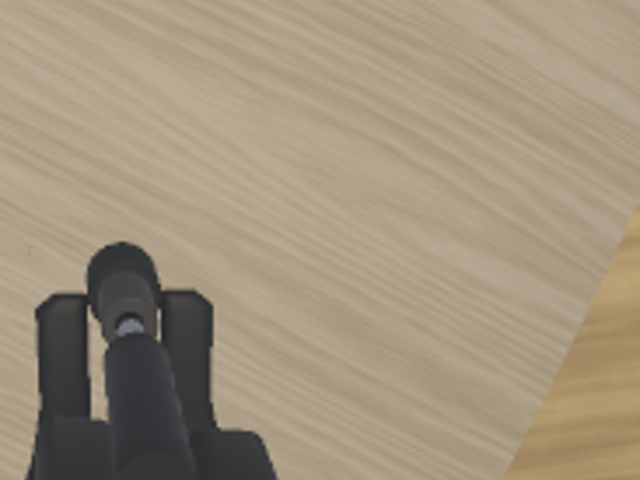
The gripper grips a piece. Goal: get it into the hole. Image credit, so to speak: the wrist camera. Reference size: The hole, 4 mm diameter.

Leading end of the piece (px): x=130, y=331
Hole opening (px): x=129, y=326
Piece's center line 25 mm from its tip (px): x=141, y=393
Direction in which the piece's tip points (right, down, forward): [0.01, -0.31, 0.95]
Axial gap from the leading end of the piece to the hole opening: 3 mm
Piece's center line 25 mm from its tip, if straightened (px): x=141, y=393
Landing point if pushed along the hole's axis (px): x=129, y=326
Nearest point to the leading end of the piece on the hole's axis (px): x=130, y=331

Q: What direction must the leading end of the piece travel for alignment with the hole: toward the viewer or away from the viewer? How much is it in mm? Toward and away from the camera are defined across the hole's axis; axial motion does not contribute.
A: 0 mm
